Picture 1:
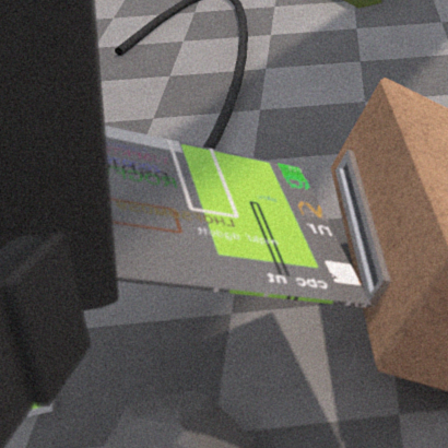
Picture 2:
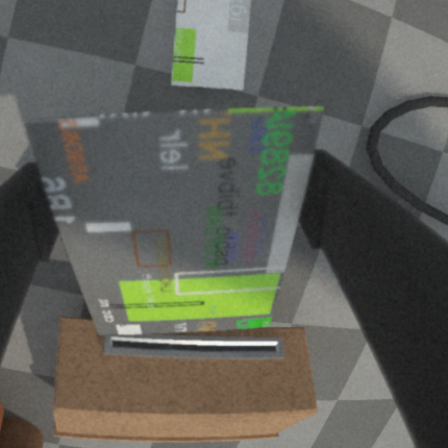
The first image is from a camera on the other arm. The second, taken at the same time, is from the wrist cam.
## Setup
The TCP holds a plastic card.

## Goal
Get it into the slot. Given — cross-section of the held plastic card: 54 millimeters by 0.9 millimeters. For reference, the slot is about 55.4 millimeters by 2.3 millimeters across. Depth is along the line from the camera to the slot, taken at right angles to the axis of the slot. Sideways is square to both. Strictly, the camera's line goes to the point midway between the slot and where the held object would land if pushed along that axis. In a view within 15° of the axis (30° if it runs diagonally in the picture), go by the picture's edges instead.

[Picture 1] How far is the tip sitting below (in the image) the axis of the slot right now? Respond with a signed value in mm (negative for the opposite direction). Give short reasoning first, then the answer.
Tip at (332, 231), slot at (356, 217)
Gap along the axis ≈ 6.1 mm
Pushed straight in, it lands at (354, 239)
Its miss has a component of 20.9 px toward the bottom of the picture
Scale that way ≈ 4.05 px/mm
Offset = 20.9 / 4.05 = 5.2 mm
So: 5.2
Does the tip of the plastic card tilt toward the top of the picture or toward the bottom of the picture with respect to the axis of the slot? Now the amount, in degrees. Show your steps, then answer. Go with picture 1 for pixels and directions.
Tip at (332, 231)
50 mm back along its center line: (117, 195)
If it were straight, that would be at (122, 153)
The difference has a component of 39.4 px toward the bottom of the picture
At about 4.82 px/mm, that's 39.4 / 4.82 = 8.2 mm
Its rear end leans asin(8.2 / 50) = 9° that way, so its tip points toward the top of the picture
So: 9° up
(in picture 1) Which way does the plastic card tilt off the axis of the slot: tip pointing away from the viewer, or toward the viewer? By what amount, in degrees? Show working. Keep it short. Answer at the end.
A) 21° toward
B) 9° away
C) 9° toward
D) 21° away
If it were straight, the plastic card would be seen about 70° from end-on
It's seen about 61° from end-on
Its rear end leans 70 - 61 = 9° toward the viewer, so its tip points away from the viewer
So: B
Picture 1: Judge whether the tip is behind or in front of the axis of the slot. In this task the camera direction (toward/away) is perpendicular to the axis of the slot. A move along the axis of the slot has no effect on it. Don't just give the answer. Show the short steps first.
Picture 1: tip at (332, 231), slot at (356, 217)
Picture 2: tip at (183, 331), slot at (197, 346)
Let g be the gap along the axis, d the offset away from picture 1's camera, and s the offset downward in picture 1
s ≈ 5.1 mm
In picture 1 it looks 4.3 mm out along the axis: 0.93 g + 0.36 d - 0.01 s = 4.3
In picture 2 it looks 1.6 mm out along the axis: 0.41 g + 0.81 d + 0.42 s = 1.6
Solving: g = 6.1 mm, d = -3.8 mm
So: In front
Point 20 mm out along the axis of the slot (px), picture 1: (282, 189)
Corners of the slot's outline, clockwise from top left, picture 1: (344, 161), (376, 281), (371, 288), (340, 167)
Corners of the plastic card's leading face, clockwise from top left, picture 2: (103, 332), (264, 324), (264, 327), (103, 334)
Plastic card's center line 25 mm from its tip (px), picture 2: (181, 291)
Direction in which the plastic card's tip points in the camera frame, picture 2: [0.01, 0.70, 0.71]
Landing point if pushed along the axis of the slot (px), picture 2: (180, 338)
